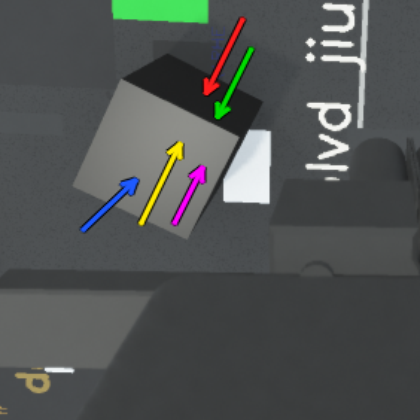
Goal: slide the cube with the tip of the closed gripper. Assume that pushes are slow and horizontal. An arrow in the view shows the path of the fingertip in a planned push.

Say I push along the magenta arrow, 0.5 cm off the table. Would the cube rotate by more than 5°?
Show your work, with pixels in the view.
The push goes from [174, 223] to [202, 168].
In the view, it goes mostly up.
The center of mass is at [176, 140]. Projected to the push's height, it's at [191, 125].
The push's line passes right of the center of mass.
Pushing up, right of the center of mass, turns it counterclockwise.
Answer: Yes.
